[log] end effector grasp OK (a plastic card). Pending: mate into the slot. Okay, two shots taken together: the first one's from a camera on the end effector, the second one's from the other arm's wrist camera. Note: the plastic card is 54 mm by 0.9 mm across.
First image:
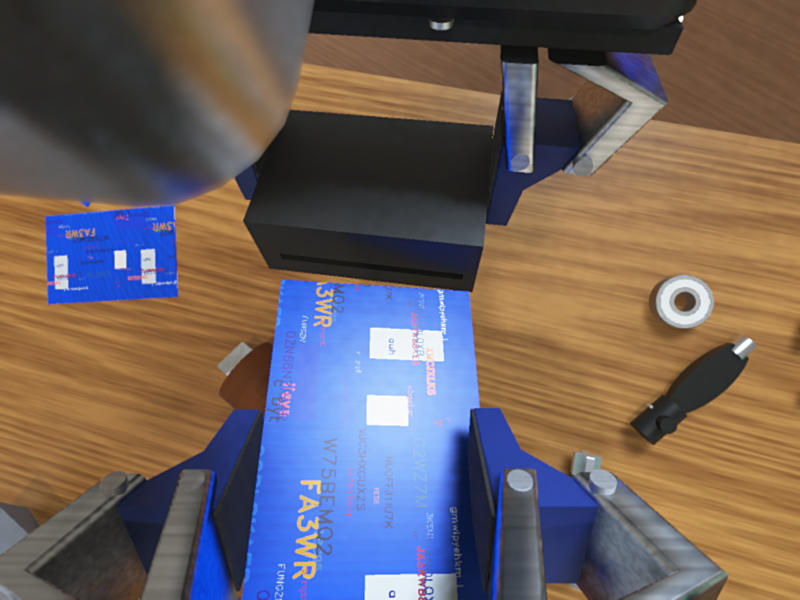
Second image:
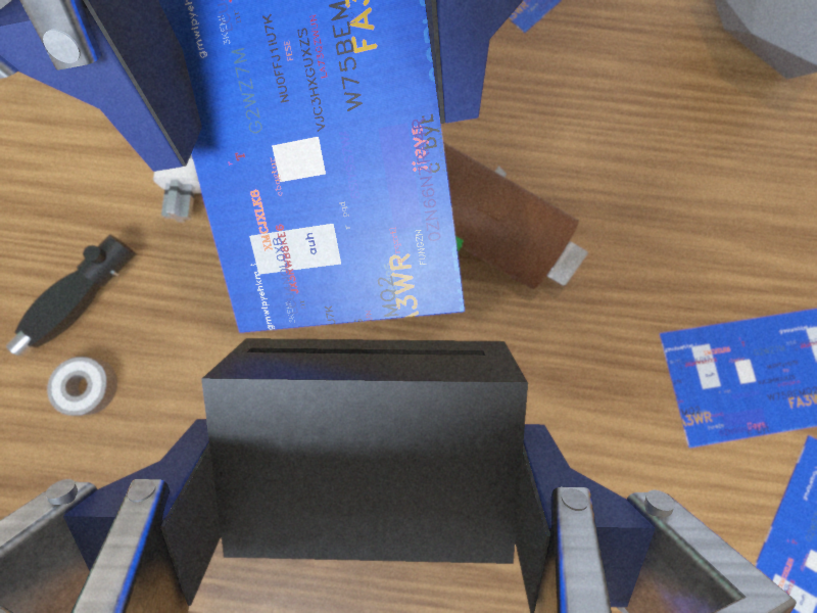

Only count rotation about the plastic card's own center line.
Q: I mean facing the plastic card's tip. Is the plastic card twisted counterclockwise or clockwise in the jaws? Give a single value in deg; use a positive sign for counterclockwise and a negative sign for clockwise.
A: +9.9
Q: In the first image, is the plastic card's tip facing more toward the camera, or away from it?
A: Away
